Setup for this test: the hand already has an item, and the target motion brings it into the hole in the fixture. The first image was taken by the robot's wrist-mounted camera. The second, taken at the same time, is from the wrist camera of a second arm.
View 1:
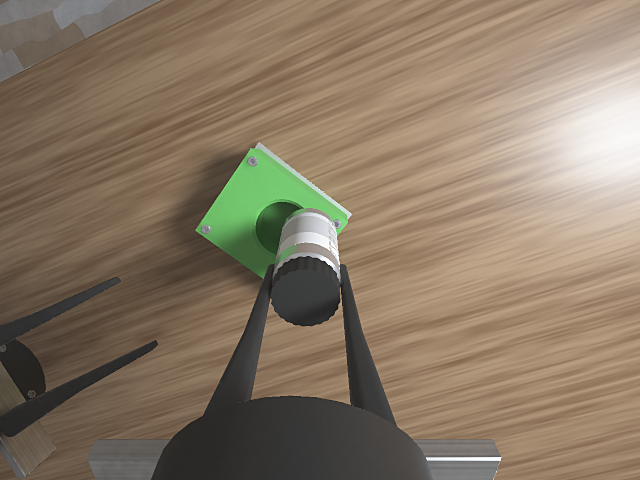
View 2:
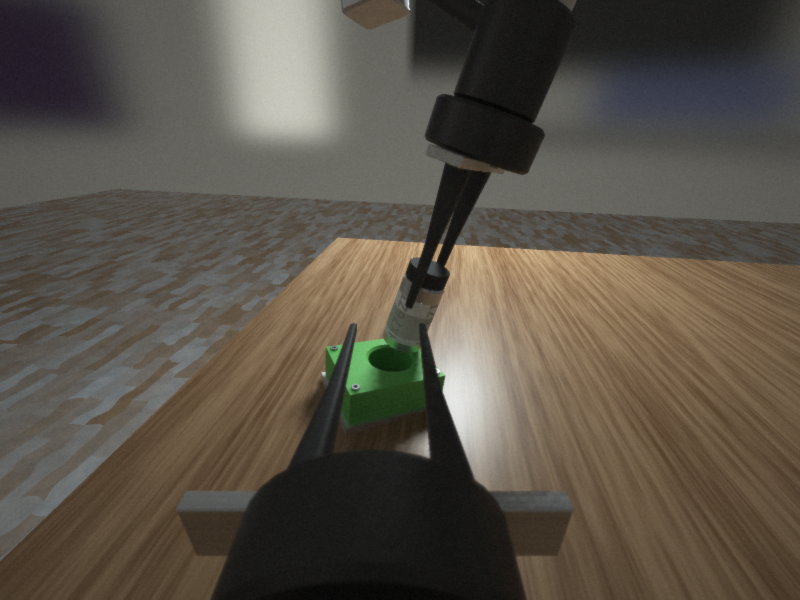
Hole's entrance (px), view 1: x=282, y=229
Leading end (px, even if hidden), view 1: x=309, y=231
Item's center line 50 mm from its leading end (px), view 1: x=306, y=273
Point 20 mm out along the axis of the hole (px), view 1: x=277, y=237
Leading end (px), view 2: x=401, y=341
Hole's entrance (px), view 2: x=390, y=357
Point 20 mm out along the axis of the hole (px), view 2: x=392, y=335
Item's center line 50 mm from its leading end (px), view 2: x=420, y=291
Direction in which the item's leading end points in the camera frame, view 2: [-0.31, 0.85, 0.43]
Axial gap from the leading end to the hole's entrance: 6.0 mm
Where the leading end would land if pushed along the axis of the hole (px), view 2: x=400, y=348
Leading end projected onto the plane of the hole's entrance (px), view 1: x=310, y=229
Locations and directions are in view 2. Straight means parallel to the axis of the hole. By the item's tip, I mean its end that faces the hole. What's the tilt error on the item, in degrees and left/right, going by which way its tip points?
12° left
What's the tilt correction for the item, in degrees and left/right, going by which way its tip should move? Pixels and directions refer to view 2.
12° right
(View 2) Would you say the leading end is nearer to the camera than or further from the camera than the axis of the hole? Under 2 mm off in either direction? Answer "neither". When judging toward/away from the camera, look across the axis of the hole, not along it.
Further
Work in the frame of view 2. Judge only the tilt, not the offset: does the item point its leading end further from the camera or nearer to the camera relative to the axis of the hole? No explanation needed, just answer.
Further
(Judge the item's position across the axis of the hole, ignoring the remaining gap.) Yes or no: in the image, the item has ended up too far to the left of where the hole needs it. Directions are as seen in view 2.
No
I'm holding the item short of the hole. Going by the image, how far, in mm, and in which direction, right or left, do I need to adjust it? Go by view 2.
7.5 mm, left
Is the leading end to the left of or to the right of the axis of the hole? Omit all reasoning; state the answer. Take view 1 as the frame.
Right
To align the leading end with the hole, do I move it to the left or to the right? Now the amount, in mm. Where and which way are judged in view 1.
Left, 18.0 mm
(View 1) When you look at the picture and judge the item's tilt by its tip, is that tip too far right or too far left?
The tip is too far left.
